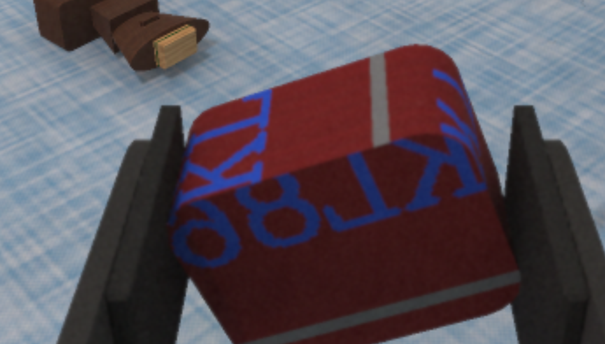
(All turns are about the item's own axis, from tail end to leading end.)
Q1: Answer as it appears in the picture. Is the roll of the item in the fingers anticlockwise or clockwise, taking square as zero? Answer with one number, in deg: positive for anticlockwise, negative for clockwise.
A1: +21
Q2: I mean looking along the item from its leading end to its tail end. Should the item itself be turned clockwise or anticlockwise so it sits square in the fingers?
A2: Anticlockwise
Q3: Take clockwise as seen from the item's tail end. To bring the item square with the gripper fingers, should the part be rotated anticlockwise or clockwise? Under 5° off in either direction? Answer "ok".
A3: Clockwise
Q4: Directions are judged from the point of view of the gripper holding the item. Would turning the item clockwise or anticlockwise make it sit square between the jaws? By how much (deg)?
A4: Clockwise, 21°
